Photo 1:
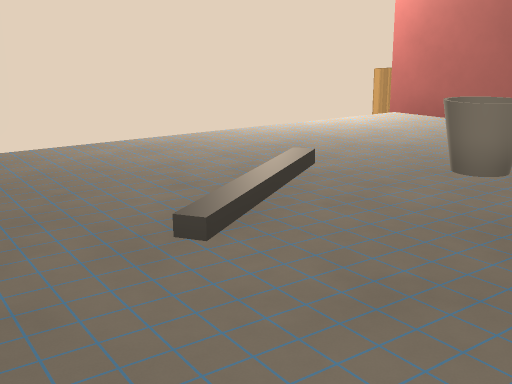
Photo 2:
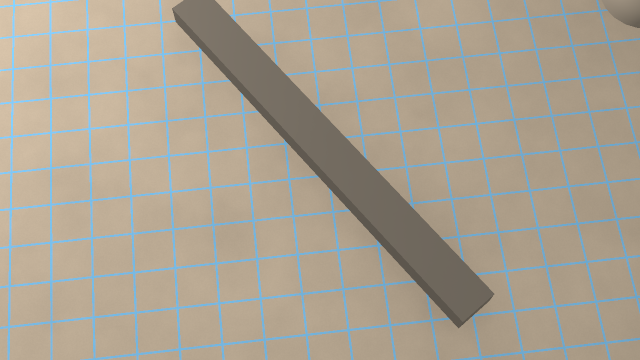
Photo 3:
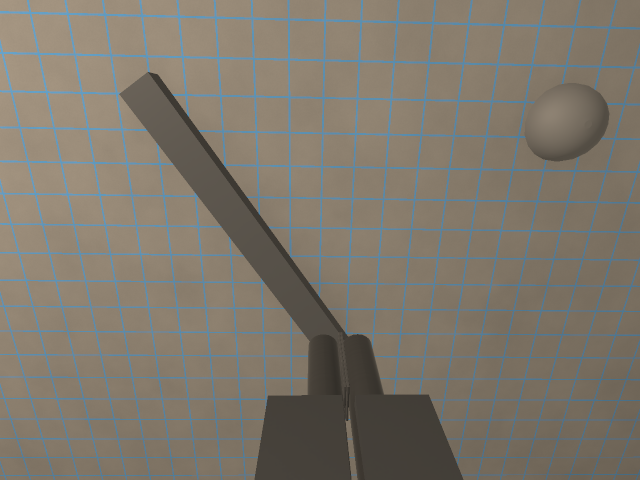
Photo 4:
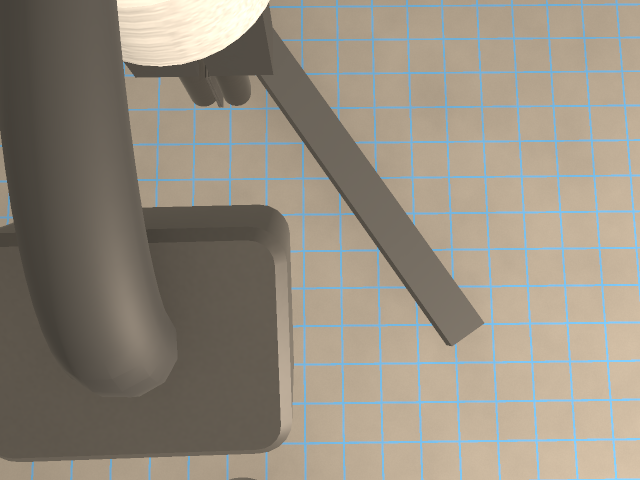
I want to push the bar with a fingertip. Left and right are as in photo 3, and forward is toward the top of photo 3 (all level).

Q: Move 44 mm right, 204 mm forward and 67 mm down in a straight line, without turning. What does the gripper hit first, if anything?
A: Nothing
